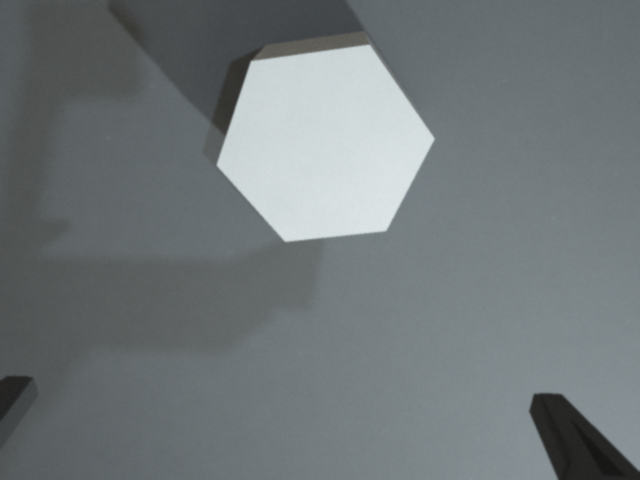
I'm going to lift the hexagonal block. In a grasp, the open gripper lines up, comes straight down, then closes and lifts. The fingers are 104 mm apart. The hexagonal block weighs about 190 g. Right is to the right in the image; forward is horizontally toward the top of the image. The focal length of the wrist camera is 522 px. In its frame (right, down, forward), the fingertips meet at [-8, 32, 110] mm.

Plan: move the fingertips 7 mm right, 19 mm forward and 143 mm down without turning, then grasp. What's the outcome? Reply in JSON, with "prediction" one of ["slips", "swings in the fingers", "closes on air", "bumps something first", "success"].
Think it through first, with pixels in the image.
Open fingertips: [209, 120] and [448, 125]
Their height above the table: 16 mm
Way in: clear.
The fingers overlap it by 28 mm from their tips.
Width at the pads: 81 mm
Once gripped, the pads press on it about 20° from head-on.
Weight: about 190 g
Center of mass: [324, 136], 6 mm horizontally from the middle of where it's gripped
The pads can hold that.
Answer: {"prediction": "success"}
